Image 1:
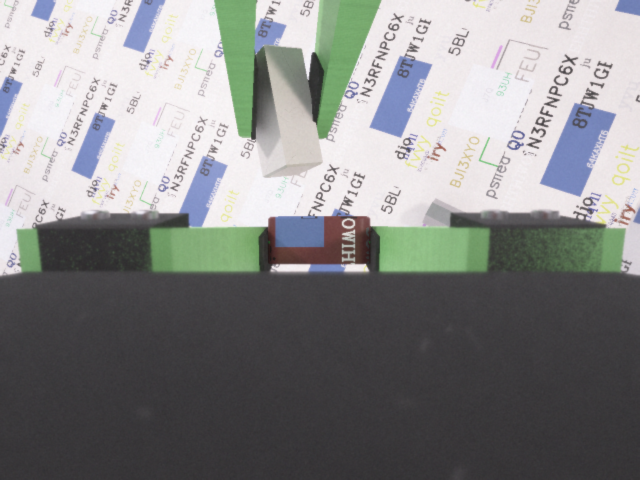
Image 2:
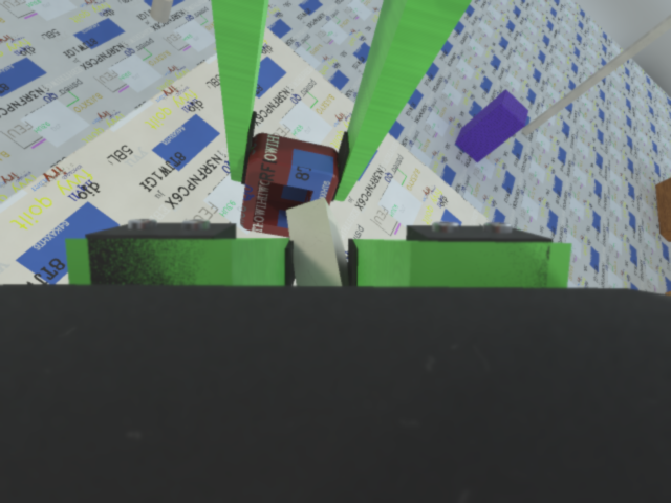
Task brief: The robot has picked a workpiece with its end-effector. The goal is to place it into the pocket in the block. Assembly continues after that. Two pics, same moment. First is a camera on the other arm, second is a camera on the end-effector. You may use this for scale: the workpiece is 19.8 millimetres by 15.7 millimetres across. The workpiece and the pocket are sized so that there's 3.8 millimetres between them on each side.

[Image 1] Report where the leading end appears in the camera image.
[292, 171]

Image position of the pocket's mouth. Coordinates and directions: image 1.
[323, 217]

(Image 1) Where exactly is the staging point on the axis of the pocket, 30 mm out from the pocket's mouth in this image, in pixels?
[323, 145]

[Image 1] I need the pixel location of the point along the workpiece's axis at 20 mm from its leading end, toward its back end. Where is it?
[282, 119]

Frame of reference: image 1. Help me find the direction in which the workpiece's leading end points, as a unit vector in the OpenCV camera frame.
[0.18, 0.98, 0.01]

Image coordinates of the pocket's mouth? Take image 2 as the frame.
[281, 207]

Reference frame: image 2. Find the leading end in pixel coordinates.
[313, 216]

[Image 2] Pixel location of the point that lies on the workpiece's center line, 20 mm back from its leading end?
[320, 257]

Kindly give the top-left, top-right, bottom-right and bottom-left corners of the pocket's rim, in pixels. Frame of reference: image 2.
[259, 180], [313, 190], [301, 230], [252, 222]

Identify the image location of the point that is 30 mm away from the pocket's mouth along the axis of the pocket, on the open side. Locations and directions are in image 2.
[275, 260]

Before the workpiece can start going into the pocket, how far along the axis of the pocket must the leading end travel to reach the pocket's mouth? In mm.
17 mm

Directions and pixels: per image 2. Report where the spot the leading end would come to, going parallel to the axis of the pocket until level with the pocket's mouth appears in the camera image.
[315, 187]

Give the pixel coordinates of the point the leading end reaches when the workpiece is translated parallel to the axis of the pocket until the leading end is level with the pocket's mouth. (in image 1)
[292, 216]

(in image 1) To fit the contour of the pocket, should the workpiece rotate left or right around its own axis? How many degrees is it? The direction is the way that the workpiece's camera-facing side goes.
Left, 33°

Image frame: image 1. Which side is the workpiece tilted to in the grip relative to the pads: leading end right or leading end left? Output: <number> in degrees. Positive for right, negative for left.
9

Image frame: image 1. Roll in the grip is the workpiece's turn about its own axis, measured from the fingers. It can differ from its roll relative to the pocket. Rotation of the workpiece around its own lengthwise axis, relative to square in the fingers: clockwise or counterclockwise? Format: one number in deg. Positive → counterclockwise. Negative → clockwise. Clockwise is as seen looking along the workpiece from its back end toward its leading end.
20

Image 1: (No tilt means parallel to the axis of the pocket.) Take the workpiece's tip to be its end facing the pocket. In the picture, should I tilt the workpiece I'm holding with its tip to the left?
Yes

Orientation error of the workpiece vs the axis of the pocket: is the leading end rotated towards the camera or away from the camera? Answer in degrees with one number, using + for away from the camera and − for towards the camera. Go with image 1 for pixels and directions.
-1

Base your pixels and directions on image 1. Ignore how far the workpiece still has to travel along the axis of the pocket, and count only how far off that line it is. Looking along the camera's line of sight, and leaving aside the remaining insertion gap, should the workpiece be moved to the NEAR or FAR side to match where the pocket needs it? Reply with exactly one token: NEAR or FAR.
FAR

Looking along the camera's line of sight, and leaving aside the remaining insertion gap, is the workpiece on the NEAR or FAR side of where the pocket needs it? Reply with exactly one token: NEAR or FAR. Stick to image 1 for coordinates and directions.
NEAR
